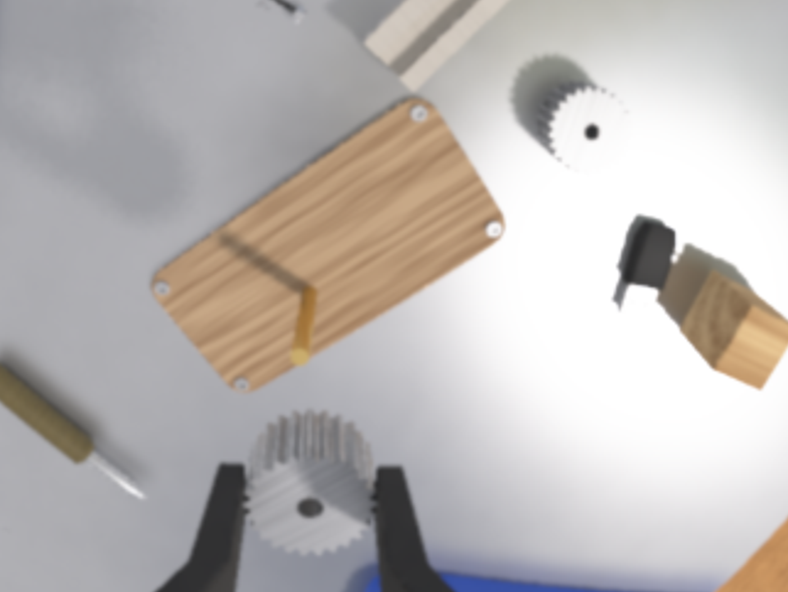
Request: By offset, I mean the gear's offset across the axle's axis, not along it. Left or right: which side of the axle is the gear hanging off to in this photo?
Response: right
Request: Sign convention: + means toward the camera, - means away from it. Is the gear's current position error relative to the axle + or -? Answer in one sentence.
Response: The error is -.
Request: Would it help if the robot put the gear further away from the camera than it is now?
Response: No
